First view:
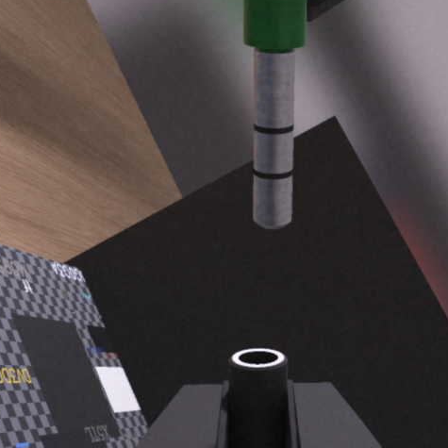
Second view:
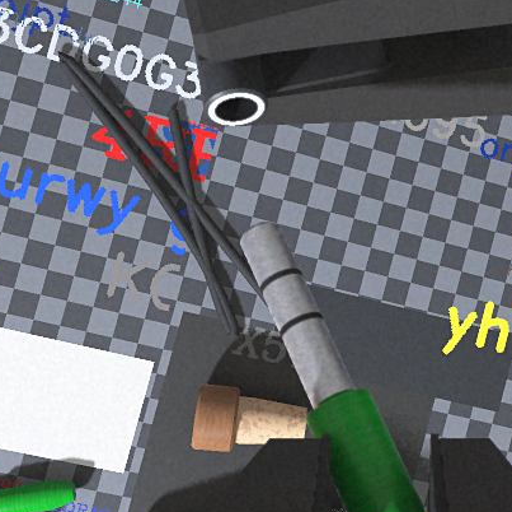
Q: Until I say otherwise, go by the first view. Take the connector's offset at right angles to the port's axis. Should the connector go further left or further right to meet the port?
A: left
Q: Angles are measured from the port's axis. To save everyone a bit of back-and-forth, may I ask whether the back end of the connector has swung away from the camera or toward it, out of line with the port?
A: Toward
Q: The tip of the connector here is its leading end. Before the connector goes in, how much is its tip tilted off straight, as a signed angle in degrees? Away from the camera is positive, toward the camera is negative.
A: +13°
